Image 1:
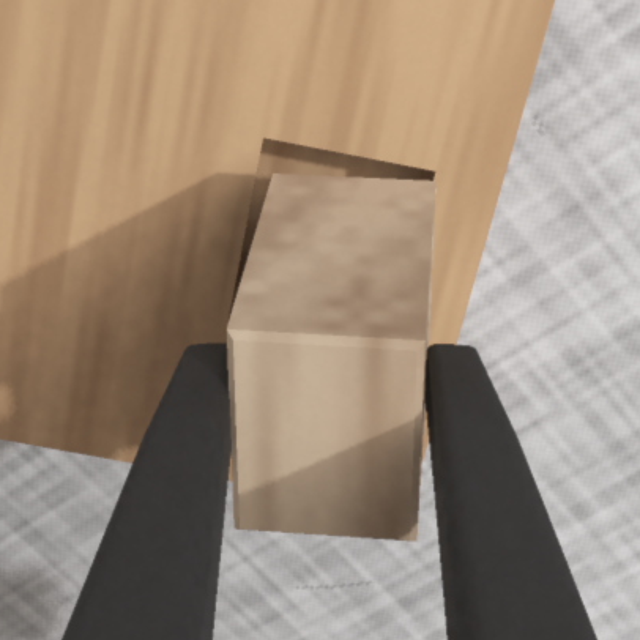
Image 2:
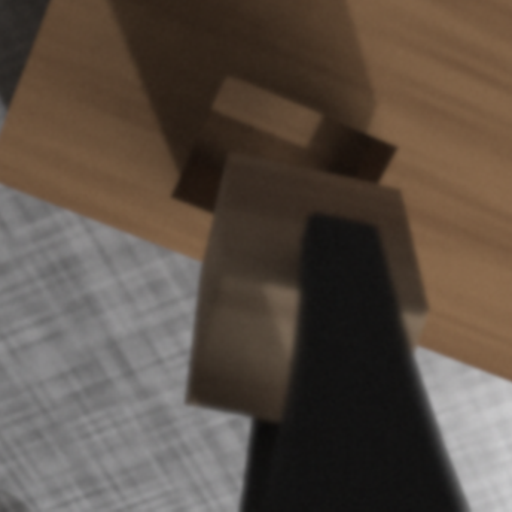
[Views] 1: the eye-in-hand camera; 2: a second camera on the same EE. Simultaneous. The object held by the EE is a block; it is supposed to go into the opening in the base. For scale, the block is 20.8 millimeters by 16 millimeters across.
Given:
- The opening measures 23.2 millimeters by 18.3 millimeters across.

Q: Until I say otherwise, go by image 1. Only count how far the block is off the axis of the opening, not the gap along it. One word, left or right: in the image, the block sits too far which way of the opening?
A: right
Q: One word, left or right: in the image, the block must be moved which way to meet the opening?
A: left
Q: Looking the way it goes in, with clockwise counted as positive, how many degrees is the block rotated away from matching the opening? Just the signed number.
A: -10.9
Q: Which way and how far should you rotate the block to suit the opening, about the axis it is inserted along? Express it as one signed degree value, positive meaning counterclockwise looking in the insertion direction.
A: -10.9°
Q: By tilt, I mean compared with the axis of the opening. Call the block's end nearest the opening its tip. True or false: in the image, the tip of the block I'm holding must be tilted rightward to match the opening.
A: False
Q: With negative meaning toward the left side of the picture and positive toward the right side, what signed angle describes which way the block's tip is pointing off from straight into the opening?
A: +3.2°
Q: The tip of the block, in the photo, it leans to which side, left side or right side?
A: right
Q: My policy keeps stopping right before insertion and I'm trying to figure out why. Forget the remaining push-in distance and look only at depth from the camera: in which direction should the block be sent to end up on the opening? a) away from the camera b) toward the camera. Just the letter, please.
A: a
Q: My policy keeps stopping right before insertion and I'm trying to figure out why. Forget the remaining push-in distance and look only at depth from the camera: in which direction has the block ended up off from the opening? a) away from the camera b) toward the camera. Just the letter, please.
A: b
